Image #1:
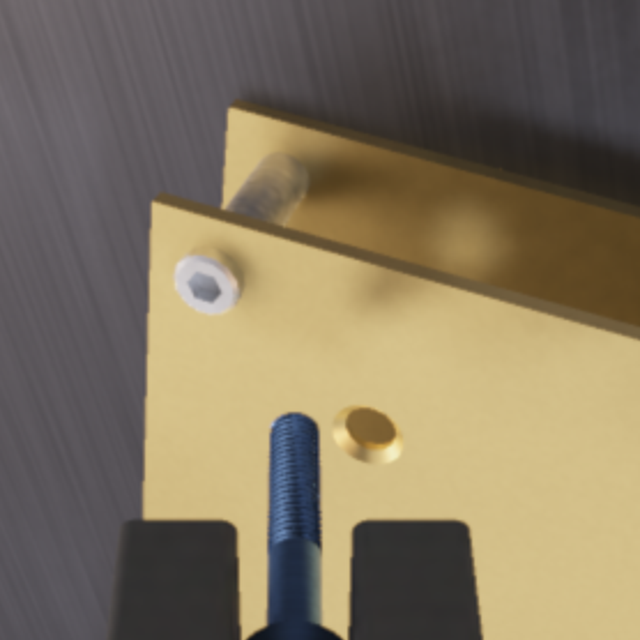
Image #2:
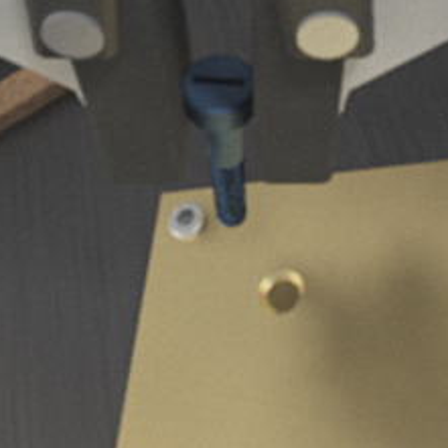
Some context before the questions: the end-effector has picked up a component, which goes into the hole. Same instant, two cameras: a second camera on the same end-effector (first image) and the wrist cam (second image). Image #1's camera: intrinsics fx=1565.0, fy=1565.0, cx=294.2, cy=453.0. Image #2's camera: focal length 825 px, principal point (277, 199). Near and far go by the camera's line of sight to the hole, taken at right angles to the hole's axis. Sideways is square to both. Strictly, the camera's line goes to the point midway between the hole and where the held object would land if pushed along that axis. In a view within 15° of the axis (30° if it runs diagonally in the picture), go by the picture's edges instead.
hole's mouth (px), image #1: (367, 435)
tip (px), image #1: (294, 429)
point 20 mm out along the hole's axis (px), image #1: (284, 596)
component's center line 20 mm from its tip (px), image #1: (294, 622)
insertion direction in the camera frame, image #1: [0.34, -0.62, 0.71]
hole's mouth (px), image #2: (280, 292)
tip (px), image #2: (231, 214)
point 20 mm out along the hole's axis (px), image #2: (218, 220)
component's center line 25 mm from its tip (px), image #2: (219, 91)
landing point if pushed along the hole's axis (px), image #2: (258, 247)
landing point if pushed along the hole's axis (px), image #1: (334, 360)
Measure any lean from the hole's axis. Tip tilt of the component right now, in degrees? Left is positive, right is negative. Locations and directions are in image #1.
+19°
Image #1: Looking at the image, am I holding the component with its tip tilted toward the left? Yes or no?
Yes
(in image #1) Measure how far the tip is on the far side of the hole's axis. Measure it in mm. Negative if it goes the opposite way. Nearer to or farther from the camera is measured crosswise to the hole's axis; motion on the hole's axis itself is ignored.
-5.6
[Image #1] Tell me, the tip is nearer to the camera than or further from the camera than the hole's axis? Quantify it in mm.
nearer, 5.6 mm
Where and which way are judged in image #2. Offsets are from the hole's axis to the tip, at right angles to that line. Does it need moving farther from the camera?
No.
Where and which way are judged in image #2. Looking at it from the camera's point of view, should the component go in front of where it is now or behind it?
front
